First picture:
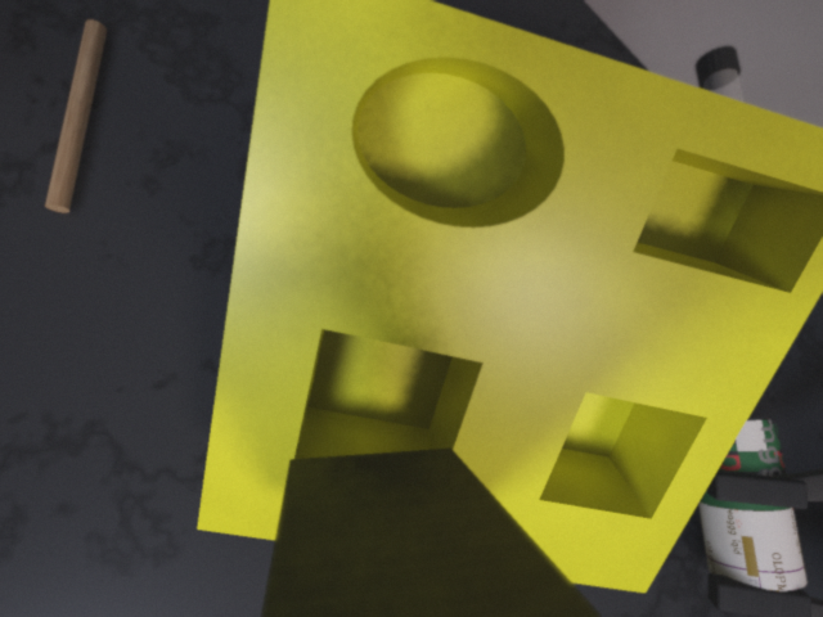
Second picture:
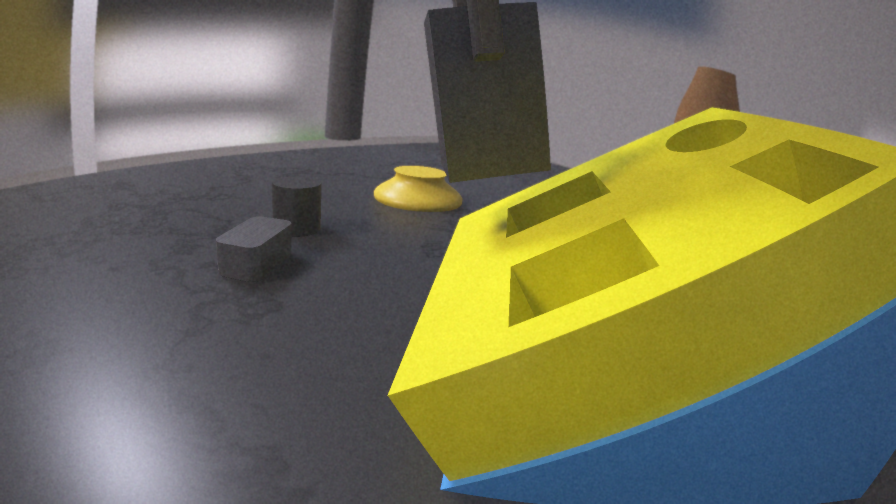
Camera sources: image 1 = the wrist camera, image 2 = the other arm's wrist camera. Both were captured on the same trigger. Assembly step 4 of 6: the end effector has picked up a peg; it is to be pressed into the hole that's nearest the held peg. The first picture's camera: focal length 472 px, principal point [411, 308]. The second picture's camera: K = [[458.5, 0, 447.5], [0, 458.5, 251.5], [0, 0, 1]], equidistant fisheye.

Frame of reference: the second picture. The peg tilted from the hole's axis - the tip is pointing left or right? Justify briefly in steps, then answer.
Tip at [491, 166]
30 mm back along its center line: [482, 78]
If it were straight, that would be at [451, 87]
The difference has a component of 31.8 px right
At about 3.01 px/mm, that's 31.8 / 3.01 = 10.6 mm
Its rear end leans asin(10.6 / 30) = 21° that way, so its tip points left
Answer: left
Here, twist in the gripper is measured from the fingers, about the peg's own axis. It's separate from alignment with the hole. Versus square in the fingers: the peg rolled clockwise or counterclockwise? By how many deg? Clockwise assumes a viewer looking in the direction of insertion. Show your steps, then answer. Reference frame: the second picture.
Across its tip, its midline runs from [445, 172] to [537, 161]
Square in the fingers, that would run from [445, 172] to [537, 161]
So it's rolled about 0°
Answer: 0°
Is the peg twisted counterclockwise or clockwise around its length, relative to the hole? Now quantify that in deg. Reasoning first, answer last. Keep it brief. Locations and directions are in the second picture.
Across its tip, its midline runs from [445, 172] to [537, 161]
Matched to the hole, that would run from [445, 170] to [538, 163]
So it's rolled about 13° counterclockwise
Answer: 13° counterclockwise
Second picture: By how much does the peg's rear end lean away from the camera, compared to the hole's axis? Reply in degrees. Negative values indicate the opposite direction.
-4
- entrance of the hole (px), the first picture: [385, 415]
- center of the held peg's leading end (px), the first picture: [374, 533]
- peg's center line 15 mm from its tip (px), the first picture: [384, 576]
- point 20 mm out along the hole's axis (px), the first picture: [386, 475]
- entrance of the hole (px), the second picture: [553, 201]
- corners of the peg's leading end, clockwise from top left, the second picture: [441, 163], [525, 153], [551, 170], [449, 183]
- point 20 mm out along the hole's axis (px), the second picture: [529, 149]
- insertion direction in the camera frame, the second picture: [0.45, 0.85, 0.25]
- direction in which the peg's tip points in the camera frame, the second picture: [0.12, 0.92, 0.38]
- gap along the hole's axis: 20.2 mm
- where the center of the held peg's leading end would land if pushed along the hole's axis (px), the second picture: [516, 218]
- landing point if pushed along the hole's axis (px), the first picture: [374, 465]
